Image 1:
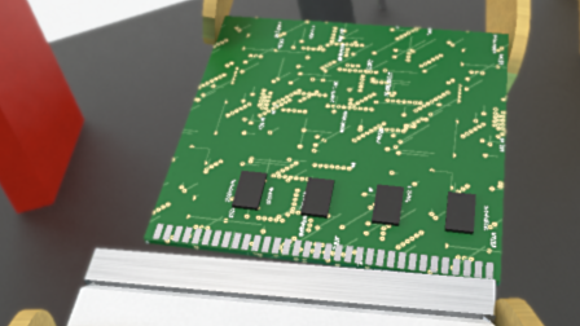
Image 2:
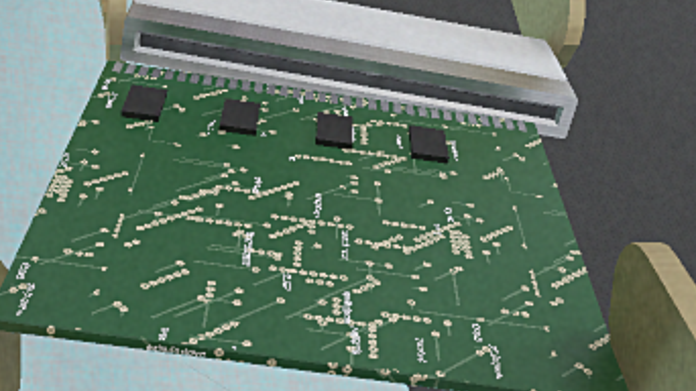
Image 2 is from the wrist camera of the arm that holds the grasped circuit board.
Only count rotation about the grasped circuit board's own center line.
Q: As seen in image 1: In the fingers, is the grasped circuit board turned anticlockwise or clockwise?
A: Anticlockwise
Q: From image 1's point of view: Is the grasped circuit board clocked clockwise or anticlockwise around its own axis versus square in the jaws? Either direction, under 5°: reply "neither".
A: Anticlockwise
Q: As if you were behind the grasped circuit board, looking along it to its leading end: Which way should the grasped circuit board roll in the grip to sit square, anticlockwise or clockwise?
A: Anticlockwise
